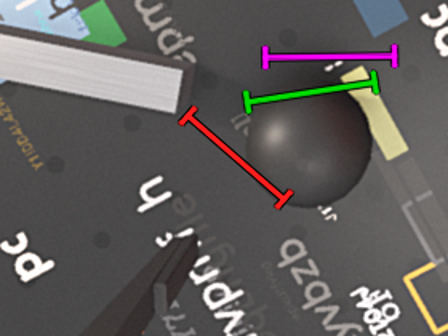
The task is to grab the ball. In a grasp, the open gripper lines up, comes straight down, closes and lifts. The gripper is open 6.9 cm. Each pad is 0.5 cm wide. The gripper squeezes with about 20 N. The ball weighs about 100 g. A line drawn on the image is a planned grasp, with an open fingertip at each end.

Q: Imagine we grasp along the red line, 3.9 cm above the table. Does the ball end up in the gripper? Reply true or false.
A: false
